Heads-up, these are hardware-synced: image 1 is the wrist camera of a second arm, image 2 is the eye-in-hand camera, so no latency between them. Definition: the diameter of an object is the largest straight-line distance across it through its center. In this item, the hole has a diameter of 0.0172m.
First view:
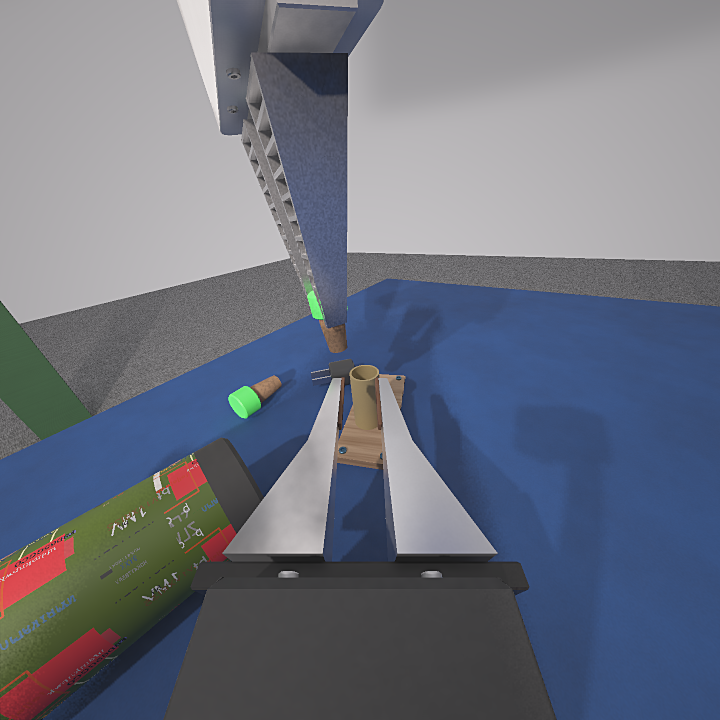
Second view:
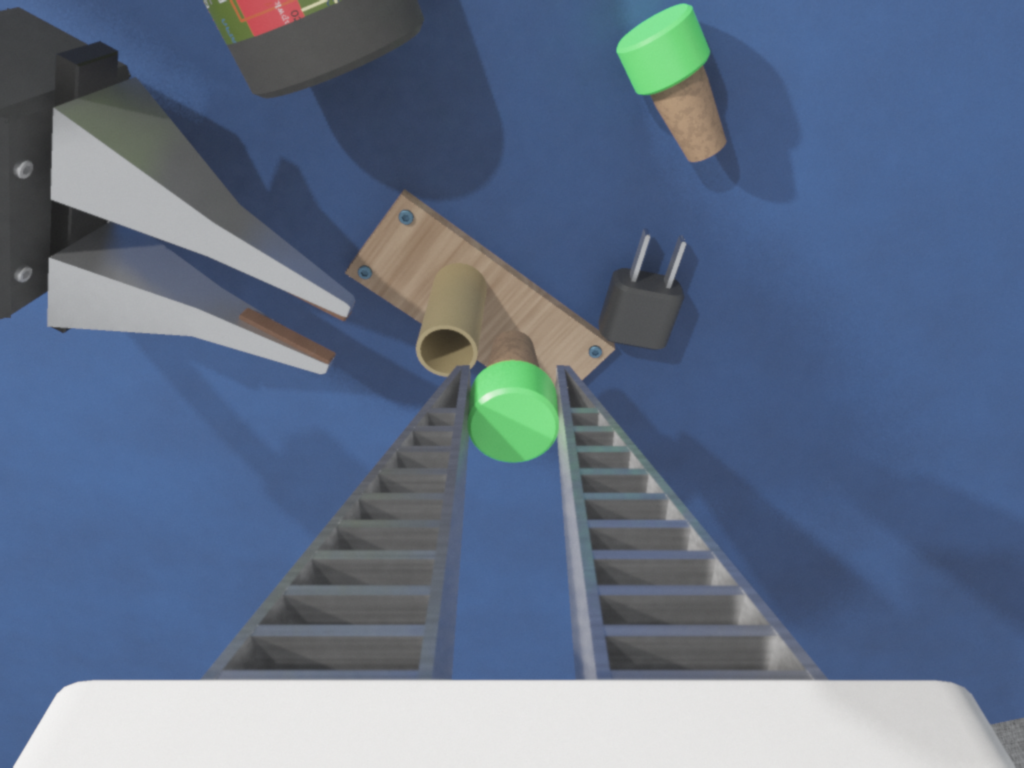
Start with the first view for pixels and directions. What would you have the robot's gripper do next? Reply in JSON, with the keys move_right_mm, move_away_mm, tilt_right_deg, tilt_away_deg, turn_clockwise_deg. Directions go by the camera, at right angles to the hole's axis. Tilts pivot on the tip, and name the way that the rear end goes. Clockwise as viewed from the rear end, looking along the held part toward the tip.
{"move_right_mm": 15.7, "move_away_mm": -17.5, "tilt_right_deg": 5, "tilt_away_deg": -1, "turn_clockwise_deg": 0}
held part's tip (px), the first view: x=338, y=348
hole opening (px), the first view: x=364, y=372
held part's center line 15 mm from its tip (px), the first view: x=334, y=329
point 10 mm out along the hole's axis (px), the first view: x=363, y=359
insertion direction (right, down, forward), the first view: [0.08, 0.86, 0.51]
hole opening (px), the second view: x=446, y=351
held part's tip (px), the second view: x=513, y=349
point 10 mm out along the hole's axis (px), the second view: x=443, y=369
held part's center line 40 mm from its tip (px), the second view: x=513, y=425
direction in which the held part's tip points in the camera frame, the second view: [0.00, -0.53, 0.85]
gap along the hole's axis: 11.1 mm
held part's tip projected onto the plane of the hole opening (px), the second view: x=514, y=329
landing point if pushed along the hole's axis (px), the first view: x=340, y=361
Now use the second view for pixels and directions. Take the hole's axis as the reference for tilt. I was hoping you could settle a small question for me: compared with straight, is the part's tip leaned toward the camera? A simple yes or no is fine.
No
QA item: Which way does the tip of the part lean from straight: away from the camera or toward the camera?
The tip leans 5° away from the camera.
